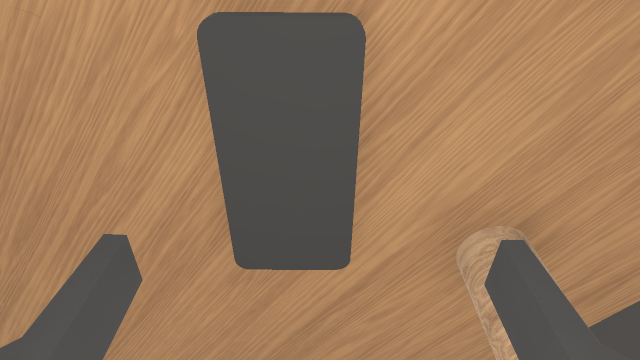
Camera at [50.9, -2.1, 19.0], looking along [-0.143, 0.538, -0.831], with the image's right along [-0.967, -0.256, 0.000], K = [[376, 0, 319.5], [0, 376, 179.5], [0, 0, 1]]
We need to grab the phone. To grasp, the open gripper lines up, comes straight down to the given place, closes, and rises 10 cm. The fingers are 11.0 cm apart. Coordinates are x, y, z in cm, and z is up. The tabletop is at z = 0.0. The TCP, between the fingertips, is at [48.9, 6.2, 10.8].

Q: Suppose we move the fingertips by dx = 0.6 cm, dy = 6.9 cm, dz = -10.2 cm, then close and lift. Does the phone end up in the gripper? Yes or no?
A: Yes

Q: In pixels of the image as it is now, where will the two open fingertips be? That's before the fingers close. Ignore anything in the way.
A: [192, 213] and [367, 216]

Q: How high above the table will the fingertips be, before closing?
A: 0.6 cm

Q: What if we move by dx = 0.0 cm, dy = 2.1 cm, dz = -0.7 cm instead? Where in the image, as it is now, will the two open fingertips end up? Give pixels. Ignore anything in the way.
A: [143, 284] and [455, 288]

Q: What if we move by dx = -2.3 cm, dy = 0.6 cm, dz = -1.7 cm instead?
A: [219, 246] and [521, 250]

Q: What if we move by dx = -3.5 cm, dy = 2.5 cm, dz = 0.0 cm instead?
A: [237, 324] and [544, 328]
